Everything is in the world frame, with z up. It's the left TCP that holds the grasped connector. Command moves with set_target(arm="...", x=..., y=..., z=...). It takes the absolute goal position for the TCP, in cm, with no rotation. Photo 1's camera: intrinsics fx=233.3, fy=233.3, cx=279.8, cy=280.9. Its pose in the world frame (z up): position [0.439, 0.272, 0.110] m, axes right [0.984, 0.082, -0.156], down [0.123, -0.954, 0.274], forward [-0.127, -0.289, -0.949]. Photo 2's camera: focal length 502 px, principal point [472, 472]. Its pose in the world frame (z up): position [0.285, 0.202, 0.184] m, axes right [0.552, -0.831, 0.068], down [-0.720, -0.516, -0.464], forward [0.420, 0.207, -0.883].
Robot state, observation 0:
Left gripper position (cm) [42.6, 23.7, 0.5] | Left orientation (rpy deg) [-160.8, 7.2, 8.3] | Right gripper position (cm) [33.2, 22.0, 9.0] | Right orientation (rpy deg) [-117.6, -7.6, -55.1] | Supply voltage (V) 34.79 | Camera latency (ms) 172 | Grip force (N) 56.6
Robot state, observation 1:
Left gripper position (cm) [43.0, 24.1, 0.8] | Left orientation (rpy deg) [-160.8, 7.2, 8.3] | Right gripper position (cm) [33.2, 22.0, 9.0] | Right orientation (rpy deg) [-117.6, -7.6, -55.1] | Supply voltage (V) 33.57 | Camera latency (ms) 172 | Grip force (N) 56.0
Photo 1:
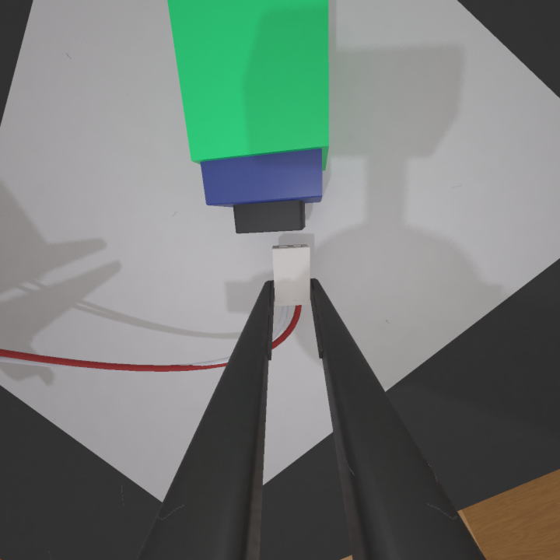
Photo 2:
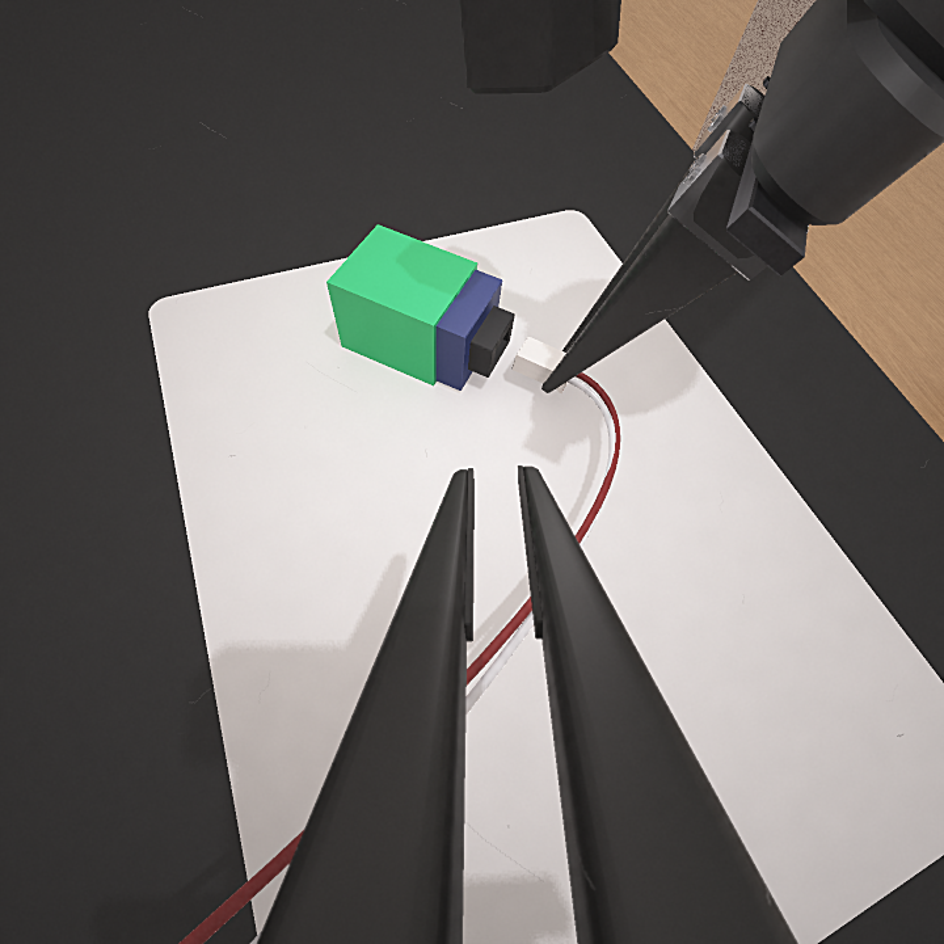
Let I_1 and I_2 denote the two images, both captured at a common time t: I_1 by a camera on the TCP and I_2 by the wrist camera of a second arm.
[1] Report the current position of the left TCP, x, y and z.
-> [43.0, 24.1, 0.8]
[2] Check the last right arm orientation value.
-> [-117.6, -7.6, -55.1]
